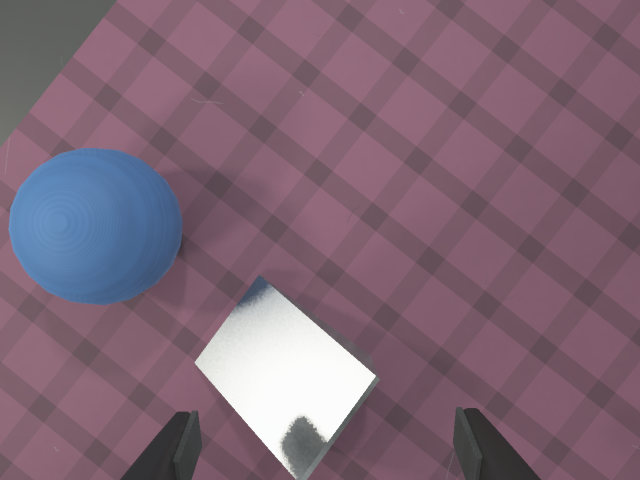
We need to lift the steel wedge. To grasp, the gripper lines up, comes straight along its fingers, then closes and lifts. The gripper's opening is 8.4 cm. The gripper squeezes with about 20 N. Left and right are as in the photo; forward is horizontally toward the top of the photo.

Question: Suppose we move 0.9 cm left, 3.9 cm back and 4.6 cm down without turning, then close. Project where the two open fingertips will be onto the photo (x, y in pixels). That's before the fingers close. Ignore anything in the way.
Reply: (207, 478) and (404, 476)

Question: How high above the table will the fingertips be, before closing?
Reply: 1.0 cm

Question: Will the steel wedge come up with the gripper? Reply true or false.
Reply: false

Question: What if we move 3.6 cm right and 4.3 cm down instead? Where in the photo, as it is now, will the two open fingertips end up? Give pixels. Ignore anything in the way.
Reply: (311, 389) and (511, 386)

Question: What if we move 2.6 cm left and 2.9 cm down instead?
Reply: (154, 399) and (368, 396)

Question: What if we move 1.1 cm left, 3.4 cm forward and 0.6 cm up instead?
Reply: (160, 328) and (423, 324)
